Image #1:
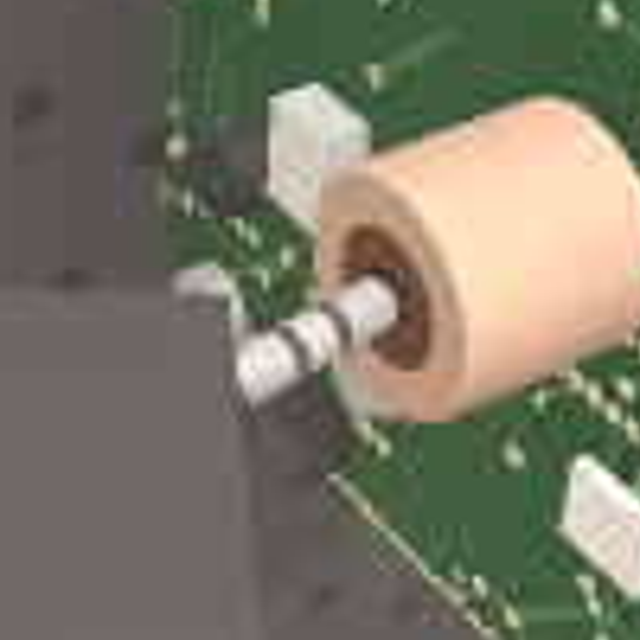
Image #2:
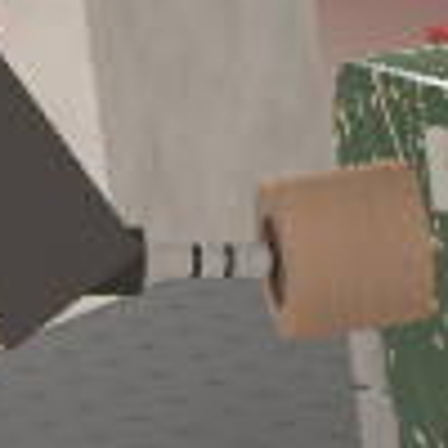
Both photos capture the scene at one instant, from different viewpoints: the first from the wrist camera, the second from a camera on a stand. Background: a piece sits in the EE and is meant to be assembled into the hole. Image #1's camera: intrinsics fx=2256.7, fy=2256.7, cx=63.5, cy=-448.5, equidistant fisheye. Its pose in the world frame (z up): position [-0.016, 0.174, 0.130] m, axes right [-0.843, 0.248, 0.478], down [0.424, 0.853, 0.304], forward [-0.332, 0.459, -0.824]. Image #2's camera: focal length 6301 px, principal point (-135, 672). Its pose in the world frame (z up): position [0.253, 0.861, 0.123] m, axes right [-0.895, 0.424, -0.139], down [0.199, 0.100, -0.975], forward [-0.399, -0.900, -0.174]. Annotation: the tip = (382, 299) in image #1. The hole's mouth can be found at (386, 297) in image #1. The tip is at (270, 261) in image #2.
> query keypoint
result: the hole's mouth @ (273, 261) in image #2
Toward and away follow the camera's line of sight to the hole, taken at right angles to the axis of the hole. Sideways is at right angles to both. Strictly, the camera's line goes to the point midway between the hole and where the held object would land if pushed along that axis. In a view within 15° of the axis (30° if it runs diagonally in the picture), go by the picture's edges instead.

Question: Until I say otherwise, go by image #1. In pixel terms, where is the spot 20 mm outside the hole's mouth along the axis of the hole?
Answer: (104, 404)
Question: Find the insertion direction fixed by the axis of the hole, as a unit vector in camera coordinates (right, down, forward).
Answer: [0.88, -0.16, 0.45]
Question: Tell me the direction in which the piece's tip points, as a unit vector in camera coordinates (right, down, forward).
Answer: [0.79, -0.21, 0.57]
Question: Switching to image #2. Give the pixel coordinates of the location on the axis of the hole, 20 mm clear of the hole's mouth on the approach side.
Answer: (88, 290)
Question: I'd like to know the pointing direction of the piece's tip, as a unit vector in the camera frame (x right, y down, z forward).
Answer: [0.99, -0.01, 0.16]
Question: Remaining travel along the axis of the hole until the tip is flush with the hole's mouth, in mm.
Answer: 0.3 mm
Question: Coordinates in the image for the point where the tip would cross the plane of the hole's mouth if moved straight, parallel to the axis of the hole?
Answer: (273, 260)
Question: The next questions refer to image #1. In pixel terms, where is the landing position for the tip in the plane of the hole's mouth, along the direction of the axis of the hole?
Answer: (386, 297)
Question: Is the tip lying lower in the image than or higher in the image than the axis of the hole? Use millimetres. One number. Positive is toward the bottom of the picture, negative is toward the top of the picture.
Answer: 0.0
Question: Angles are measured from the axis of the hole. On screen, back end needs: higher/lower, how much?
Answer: Higher, 7°
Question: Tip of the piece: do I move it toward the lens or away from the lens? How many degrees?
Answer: Toward the lens, 6°
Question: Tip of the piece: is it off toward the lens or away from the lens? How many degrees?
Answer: Away from the lens, 6°
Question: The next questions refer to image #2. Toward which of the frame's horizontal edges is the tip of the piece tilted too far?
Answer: Toward the bottom edge
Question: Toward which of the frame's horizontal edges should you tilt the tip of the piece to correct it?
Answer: Toward the top edge
